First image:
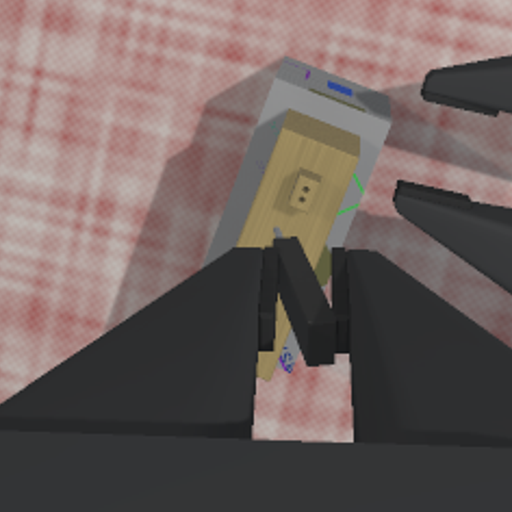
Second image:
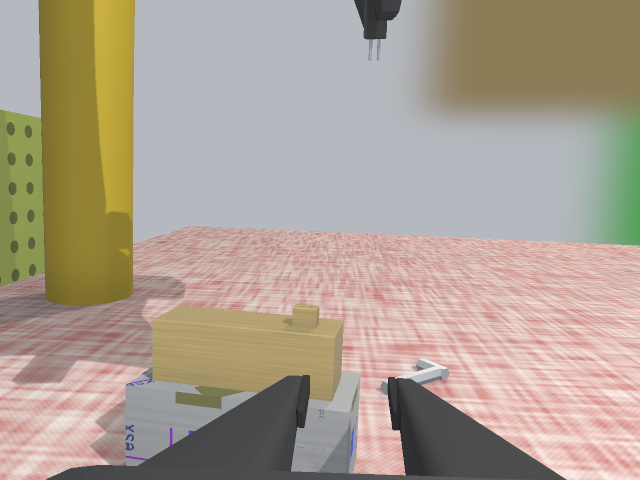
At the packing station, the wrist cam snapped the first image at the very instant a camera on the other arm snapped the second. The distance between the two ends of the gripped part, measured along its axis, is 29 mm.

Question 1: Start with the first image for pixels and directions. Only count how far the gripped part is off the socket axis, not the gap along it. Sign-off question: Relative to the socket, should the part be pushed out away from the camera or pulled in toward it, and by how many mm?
Out away from the camera, 17.5 mm
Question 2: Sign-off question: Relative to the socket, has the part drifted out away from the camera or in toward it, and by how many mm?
In toward the camera, 17.5 mm
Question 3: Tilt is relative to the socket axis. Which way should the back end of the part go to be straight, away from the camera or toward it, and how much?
Toward the camera, 2 degrees.
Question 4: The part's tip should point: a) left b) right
b
